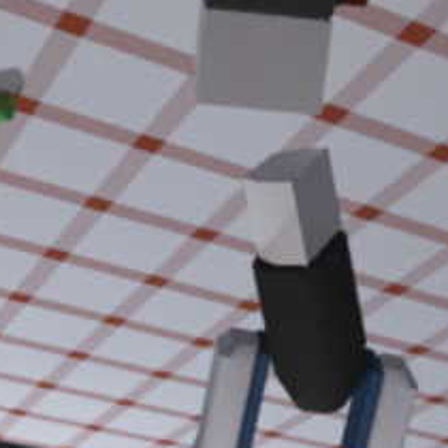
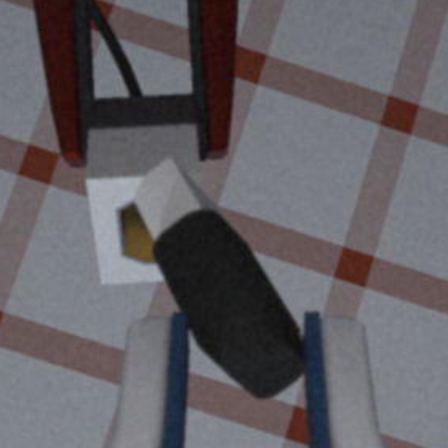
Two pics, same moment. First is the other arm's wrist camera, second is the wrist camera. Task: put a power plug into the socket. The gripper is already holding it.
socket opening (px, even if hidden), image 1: (252, 93)
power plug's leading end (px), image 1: (283, 163)
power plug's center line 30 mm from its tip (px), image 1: (320, 354)
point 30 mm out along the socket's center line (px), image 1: (230, 278)
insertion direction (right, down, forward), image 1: [0.10, -0.98, -0.18]
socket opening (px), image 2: (148, 231)
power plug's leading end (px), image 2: (171, 197)
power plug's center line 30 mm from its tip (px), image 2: (249, 335)
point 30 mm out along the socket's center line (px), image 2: (151, 370)
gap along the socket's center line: 7.2 mm
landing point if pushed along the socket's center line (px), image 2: (170, 168)
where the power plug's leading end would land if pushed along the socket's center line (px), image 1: (289, 114)

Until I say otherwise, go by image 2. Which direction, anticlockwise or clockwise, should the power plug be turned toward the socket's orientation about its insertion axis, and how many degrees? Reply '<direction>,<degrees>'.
clockwise,31

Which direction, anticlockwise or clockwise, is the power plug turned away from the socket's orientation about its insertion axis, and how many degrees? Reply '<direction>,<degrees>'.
anticlockwise,31

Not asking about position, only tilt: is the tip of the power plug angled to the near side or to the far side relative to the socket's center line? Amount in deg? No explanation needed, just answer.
0°

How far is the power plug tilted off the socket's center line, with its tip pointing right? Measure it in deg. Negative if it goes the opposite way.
-18

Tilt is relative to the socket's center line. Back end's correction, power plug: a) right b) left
b

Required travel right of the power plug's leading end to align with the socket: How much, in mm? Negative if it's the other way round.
-3.8

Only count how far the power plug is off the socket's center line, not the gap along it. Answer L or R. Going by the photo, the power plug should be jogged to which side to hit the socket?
L

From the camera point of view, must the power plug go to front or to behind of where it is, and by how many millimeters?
To behind, 12.9 mm

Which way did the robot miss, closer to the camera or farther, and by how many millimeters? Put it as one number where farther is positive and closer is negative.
-12.9 mm

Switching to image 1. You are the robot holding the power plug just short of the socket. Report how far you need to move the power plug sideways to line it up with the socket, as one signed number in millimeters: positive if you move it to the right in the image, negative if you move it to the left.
-5.7 mm

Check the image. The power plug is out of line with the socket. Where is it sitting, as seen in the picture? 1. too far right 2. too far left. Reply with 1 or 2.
1

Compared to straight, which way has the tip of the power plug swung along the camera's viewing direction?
Toward the camera

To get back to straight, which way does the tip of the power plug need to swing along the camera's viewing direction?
Away from the camera
